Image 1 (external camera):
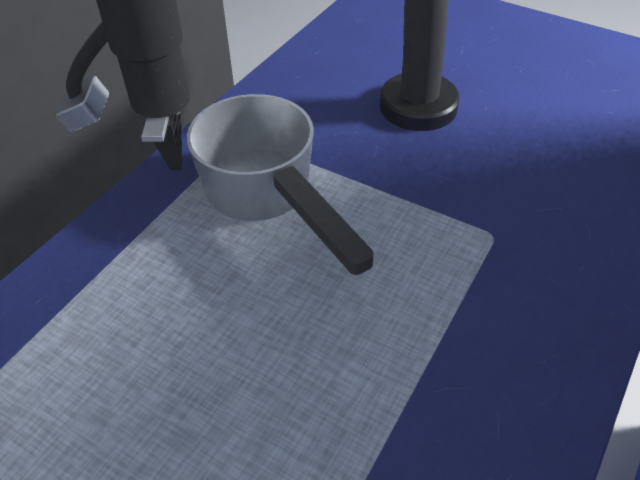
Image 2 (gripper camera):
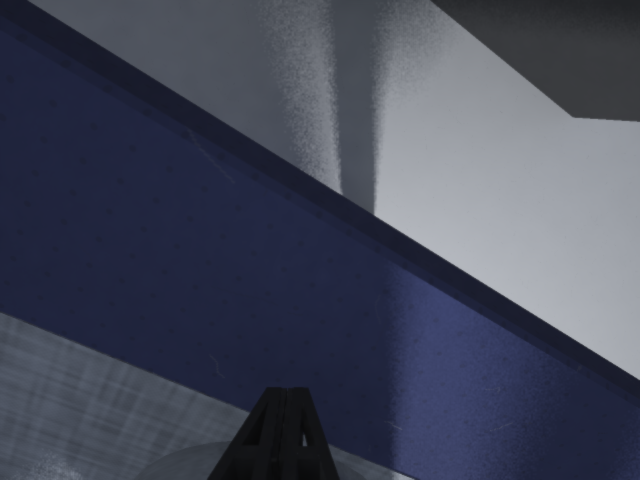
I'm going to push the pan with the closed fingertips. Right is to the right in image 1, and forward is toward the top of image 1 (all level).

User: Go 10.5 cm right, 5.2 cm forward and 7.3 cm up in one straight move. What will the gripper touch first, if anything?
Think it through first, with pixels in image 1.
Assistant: Path of the gripper's tip: [176, 166] to [274, 76]
Height above the table: 1.0 cm to 8.3 cm
After 1.8 cm, a finger hits the pan at [188, 130].
Answer: The pan
